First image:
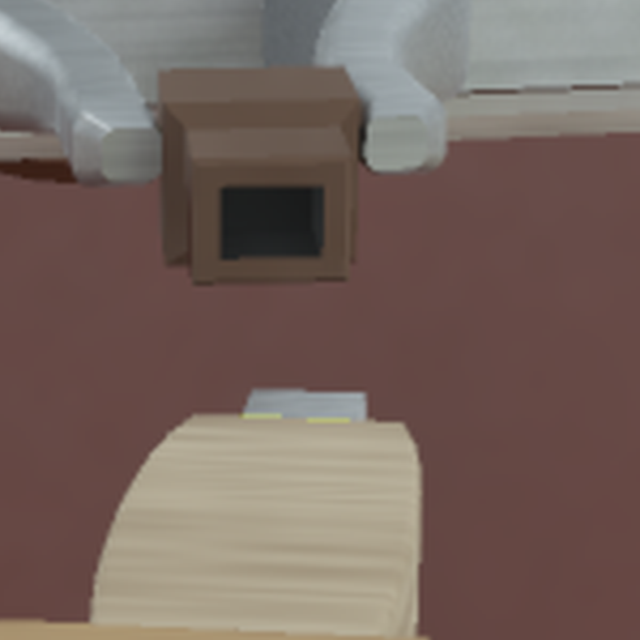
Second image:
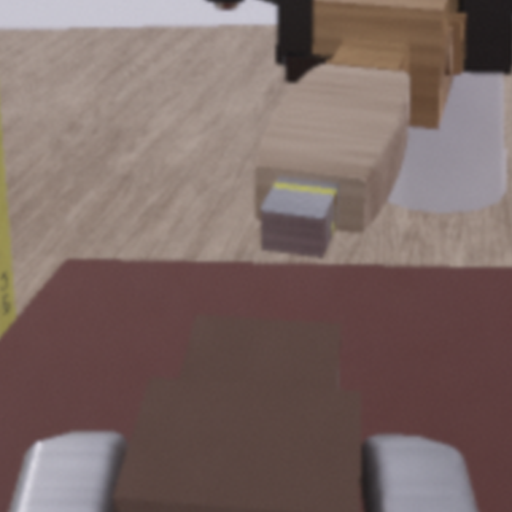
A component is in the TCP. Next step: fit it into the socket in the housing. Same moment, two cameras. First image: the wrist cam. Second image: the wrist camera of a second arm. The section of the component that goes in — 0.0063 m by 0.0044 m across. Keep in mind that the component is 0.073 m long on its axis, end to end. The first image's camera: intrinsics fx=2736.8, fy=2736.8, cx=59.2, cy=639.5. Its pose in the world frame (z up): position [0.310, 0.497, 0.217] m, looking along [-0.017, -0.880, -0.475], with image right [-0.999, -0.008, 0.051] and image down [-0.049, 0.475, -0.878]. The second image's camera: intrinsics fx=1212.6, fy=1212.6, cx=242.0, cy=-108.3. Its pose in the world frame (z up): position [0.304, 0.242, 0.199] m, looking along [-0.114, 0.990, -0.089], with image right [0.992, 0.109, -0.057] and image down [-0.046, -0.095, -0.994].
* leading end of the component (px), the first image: (308, 427)
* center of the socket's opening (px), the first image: (271, 222)
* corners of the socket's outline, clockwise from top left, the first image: (219, 186), (324, 184), (323, 257), (219, 259)
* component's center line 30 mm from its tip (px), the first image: (253, 628)
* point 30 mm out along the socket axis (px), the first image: (308, 357)
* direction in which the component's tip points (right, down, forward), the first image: [0.17, -0.38, 0.91]
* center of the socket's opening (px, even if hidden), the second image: (267, 369)
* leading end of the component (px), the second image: (291, 234)
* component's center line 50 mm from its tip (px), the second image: (374, 67)
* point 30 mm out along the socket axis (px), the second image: (293, 192)
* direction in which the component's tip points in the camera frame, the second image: [-0.27, 0.19, -0.95]
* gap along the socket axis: 29.7 mm
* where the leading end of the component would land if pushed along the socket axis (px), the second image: (265, 421)
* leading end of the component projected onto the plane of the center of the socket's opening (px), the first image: (272, 284)
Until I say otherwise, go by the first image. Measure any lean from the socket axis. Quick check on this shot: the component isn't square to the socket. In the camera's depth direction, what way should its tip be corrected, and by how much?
Toward the camera, 2.9°
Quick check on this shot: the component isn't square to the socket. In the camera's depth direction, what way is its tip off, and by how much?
Away from the camera, 2.9°
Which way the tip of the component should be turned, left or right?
It should be turned to the left.
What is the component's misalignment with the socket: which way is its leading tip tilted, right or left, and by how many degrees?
Right, 9.0 degrees
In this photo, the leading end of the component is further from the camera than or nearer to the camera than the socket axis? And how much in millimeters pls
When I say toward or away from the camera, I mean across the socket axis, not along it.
further, 4.1 mm
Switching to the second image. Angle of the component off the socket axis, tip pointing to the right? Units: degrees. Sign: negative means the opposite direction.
-9.4
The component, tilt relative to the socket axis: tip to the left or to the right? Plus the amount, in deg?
left, 9.4°
